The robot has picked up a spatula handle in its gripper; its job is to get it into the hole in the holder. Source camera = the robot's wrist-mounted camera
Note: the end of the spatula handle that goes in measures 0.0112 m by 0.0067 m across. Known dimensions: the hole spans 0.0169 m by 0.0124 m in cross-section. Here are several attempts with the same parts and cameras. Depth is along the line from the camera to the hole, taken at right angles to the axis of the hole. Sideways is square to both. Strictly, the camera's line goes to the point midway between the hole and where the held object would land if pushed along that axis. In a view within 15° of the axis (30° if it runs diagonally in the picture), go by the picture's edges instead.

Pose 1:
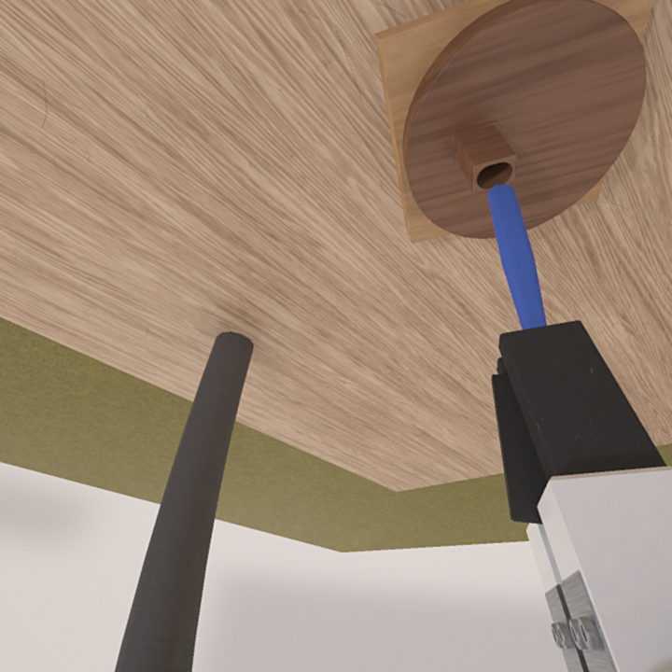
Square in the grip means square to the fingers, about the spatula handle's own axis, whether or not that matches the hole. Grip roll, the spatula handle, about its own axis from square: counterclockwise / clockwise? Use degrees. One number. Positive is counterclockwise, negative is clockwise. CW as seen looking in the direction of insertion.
-5
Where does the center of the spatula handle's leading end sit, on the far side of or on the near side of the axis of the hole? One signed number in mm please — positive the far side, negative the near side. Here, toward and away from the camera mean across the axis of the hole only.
-5
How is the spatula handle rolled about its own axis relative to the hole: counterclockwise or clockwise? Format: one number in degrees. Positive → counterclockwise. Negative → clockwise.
-5
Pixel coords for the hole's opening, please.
[494, 175]
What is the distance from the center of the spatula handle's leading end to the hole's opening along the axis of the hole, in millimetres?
19 mm

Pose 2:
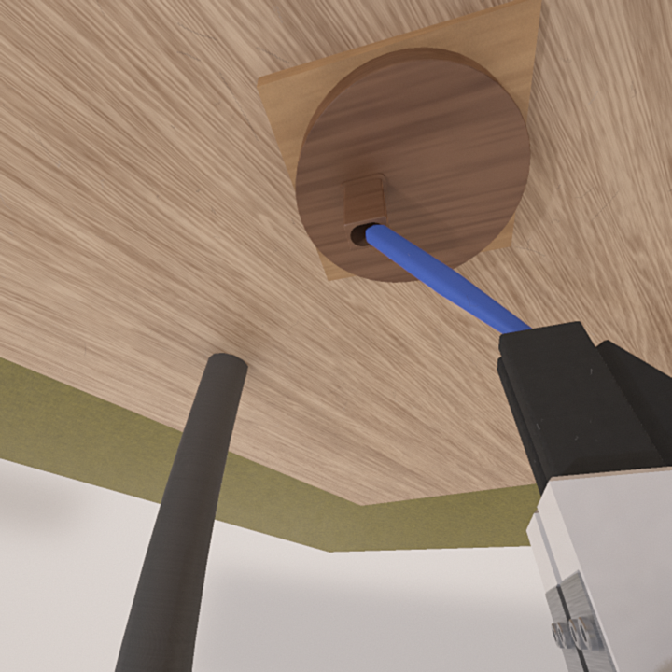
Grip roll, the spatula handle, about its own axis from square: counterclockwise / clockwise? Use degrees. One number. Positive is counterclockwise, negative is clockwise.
-5
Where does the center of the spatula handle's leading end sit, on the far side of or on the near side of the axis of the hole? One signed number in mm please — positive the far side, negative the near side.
-3
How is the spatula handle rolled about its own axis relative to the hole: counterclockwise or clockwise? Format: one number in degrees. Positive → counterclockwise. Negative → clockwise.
-4
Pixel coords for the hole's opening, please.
[367, 234]
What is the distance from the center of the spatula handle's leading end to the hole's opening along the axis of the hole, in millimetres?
2 mm

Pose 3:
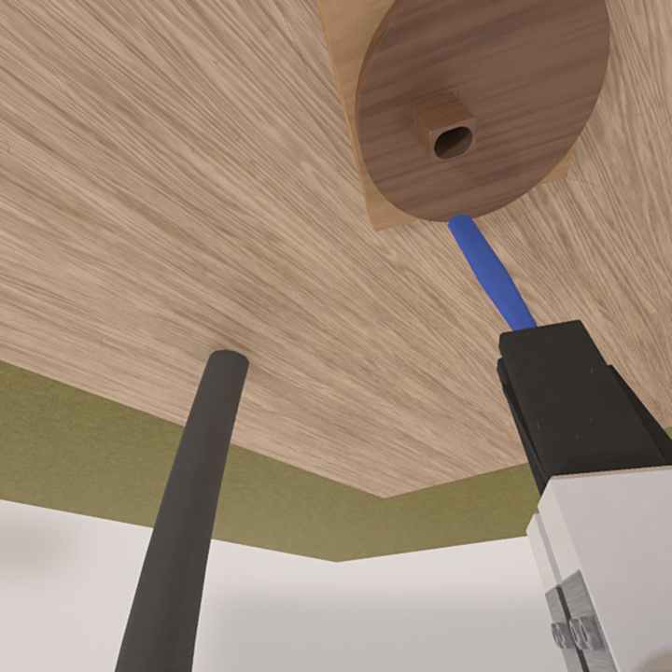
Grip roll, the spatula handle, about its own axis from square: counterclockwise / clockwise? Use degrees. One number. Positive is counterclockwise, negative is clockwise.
-2
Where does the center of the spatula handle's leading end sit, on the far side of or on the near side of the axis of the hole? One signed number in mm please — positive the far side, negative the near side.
29
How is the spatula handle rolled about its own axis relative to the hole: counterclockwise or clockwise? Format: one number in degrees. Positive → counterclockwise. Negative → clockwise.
-2
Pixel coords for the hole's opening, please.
[453, 143]
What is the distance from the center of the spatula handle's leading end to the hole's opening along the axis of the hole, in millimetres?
10 mm

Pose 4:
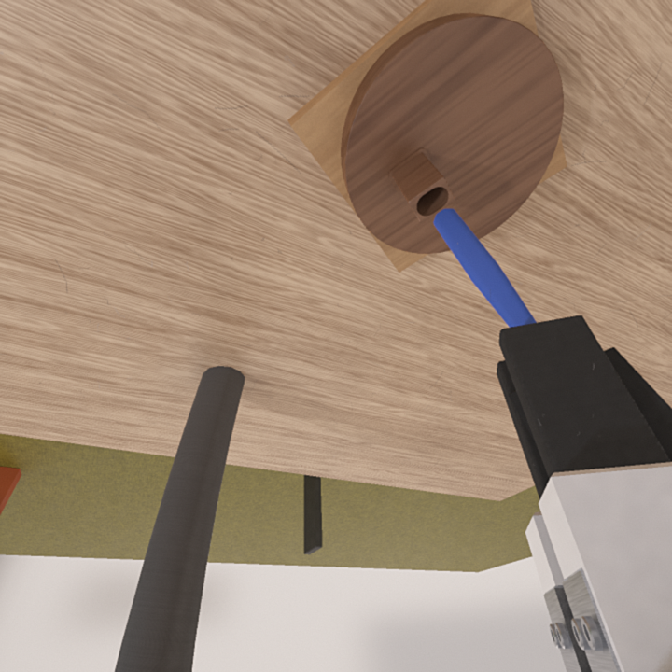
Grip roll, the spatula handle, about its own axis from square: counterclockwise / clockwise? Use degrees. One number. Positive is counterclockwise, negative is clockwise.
19
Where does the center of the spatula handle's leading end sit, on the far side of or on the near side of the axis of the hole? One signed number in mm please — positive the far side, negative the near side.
2
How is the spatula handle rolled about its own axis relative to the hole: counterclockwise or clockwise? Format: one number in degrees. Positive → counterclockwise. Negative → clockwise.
0
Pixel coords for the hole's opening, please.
[432, 201]
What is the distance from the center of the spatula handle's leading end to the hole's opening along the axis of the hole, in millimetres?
12 mm

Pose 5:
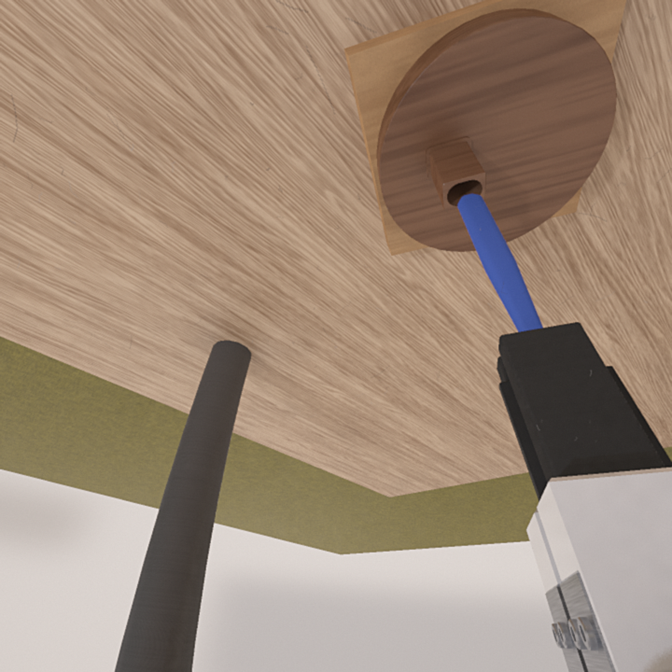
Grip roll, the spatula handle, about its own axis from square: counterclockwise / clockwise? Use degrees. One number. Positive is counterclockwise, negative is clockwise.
0
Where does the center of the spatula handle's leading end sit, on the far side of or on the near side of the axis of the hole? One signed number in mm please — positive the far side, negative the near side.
-2
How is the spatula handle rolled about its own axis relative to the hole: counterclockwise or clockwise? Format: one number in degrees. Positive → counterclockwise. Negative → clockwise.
0
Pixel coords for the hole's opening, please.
[464, 193]
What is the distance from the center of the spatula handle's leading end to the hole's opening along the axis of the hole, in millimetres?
9 mm

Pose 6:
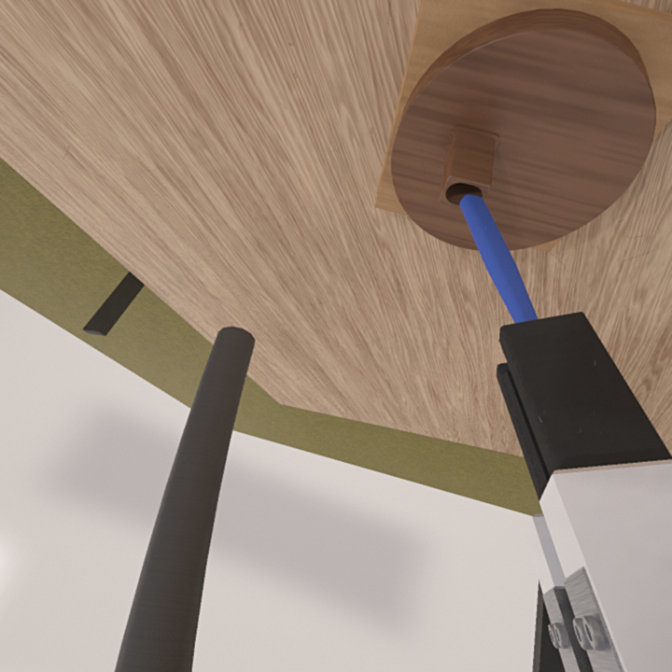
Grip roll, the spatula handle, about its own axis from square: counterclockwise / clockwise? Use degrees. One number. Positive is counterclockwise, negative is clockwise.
-25
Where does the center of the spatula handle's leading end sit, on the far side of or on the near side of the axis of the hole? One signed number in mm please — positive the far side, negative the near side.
1
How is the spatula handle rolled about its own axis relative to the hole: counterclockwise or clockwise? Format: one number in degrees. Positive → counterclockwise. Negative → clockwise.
-2
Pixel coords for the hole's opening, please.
[463, 195]
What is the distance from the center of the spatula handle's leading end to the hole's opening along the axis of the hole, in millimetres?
2 mm
